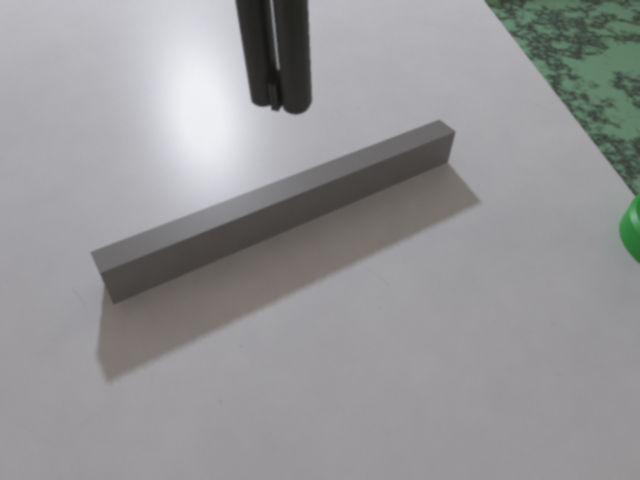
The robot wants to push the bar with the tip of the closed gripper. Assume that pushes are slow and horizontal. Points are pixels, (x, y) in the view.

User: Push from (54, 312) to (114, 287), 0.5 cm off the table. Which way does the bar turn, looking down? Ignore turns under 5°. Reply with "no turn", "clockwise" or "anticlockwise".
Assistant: no turn
